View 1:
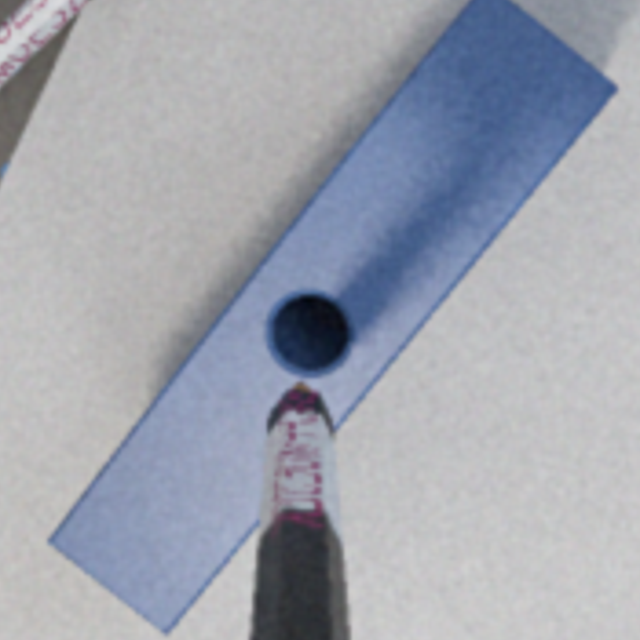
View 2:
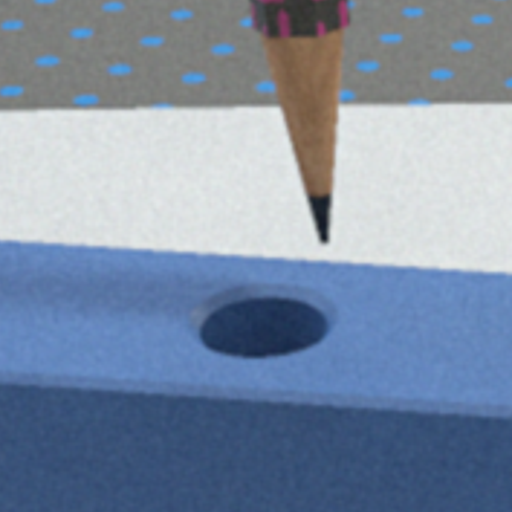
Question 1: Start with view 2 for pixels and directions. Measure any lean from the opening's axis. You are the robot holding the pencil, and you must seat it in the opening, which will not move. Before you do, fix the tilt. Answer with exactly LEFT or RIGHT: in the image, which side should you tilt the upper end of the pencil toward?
RIGHT
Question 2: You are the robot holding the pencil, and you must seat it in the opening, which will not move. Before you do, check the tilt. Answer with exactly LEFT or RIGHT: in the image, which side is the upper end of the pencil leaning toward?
LEFT
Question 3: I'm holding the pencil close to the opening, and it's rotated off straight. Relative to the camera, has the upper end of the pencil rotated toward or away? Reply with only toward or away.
away
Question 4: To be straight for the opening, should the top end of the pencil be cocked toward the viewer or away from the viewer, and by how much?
Toward the viewer, 8.0°
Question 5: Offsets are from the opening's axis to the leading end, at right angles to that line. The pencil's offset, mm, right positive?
6 mm
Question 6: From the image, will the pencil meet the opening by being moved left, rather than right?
Yes
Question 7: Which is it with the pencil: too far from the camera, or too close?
Too far from the camera, 2 mm.
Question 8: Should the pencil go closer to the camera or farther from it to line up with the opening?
Closer
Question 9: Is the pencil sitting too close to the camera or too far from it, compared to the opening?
Too far
